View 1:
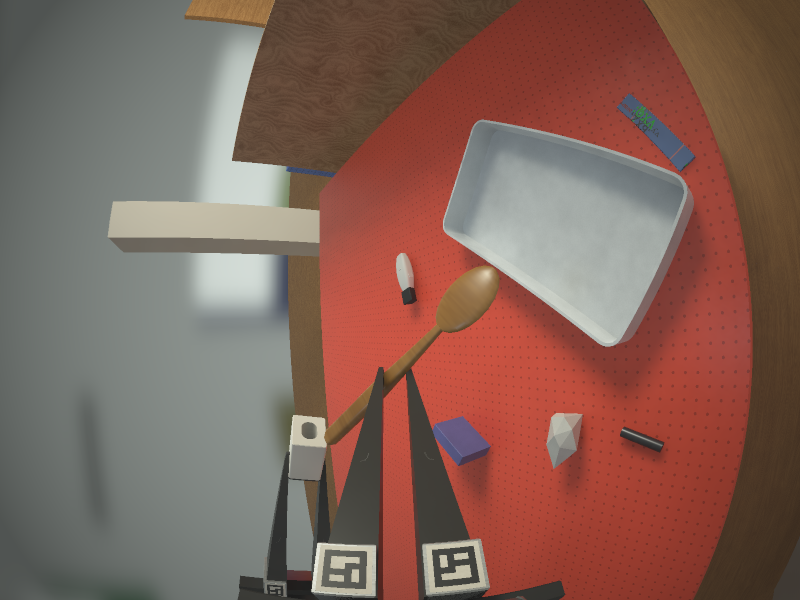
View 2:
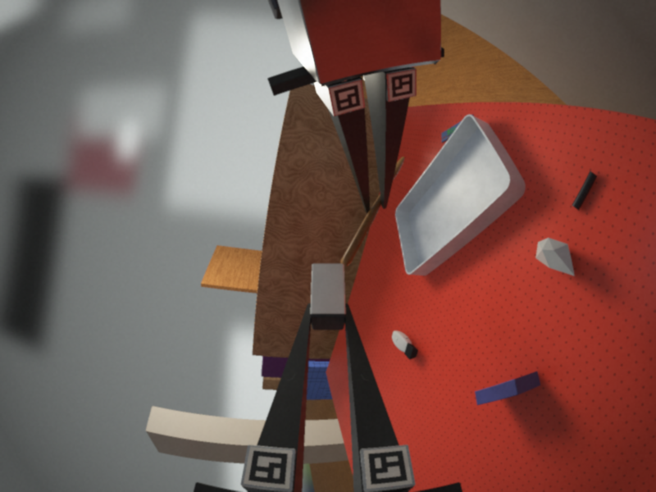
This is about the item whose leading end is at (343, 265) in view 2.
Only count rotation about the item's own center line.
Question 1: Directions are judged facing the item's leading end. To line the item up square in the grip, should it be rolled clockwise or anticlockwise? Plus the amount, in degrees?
34° anticlockwise

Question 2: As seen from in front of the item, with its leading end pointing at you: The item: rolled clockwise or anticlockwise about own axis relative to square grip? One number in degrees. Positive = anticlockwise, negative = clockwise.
-34

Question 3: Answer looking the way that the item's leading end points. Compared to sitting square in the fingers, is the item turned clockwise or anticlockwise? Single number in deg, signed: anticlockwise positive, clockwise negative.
34

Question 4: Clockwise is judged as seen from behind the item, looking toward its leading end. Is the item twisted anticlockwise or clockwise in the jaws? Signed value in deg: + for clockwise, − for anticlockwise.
-34
